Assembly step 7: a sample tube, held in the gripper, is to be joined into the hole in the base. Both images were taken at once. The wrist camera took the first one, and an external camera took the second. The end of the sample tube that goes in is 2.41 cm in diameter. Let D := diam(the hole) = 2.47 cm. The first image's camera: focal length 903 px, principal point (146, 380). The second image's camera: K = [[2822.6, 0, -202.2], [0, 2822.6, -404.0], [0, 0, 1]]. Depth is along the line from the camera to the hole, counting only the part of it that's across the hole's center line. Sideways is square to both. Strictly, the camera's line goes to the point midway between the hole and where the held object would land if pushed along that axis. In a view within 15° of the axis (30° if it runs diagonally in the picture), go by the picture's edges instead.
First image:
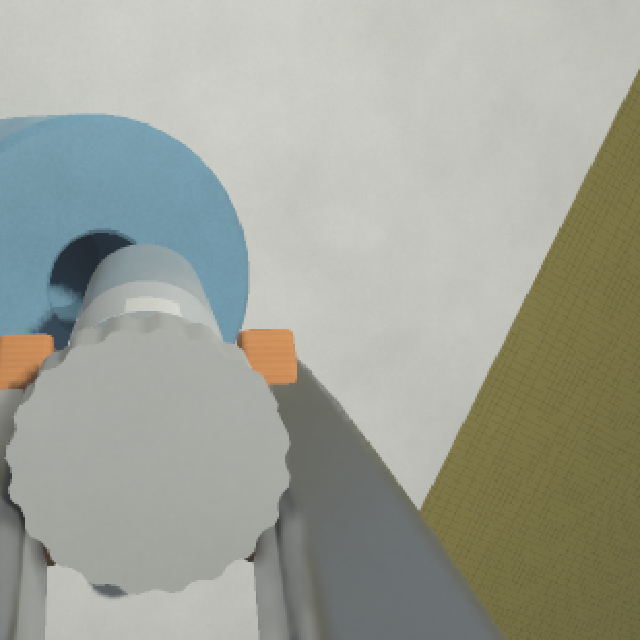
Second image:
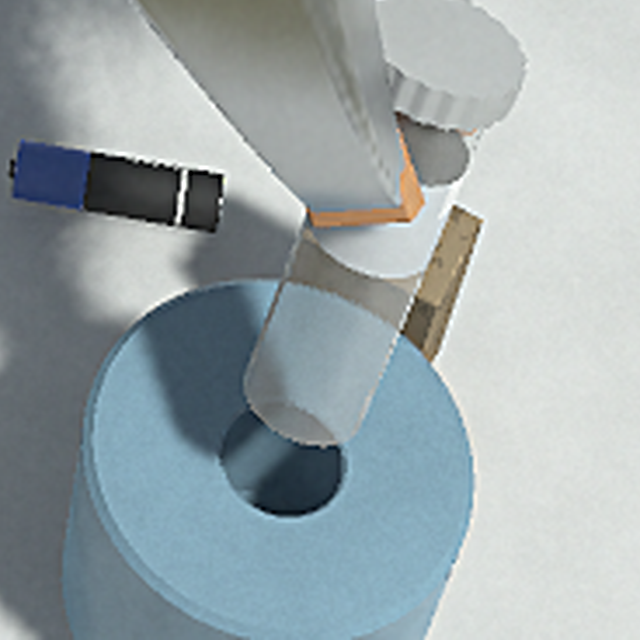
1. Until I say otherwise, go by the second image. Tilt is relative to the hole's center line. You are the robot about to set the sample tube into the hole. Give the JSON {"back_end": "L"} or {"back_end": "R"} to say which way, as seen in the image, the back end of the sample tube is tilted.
{"back_end": "R"}
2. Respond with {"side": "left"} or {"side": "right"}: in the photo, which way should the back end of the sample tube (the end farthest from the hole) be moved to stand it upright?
{"side": "left"}
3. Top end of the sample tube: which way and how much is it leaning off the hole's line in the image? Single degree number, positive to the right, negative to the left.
5°
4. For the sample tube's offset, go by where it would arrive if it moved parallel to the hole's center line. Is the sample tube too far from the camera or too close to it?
Too close to the camera, by 1.1 mm.
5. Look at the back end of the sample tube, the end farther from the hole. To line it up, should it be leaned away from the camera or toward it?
Toward it
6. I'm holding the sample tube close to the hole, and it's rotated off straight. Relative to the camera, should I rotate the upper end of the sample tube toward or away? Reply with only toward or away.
toward
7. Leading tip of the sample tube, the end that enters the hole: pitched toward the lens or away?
Toward the lens
